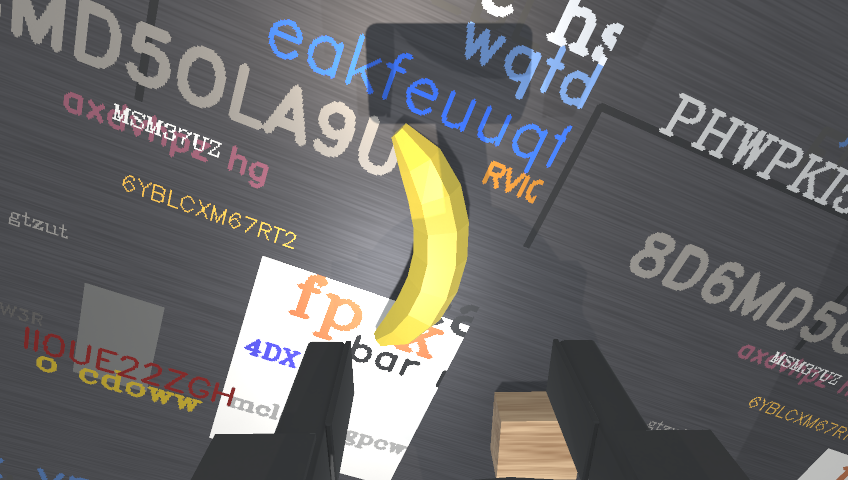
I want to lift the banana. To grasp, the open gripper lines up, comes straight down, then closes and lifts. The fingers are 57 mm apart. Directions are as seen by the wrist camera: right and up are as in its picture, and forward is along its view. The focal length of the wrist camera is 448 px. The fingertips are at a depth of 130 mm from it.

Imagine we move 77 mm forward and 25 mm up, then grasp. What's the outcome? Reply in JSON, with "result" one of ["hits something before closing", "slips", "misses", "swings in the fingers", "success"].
{"result": "misses"}

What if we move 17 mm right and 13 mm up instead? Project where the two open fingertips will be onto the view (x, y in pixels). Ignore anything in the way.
[411, 321] and [607, 320]

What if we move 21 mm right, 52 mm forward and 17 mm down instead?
[425, 371] and [565, 370]
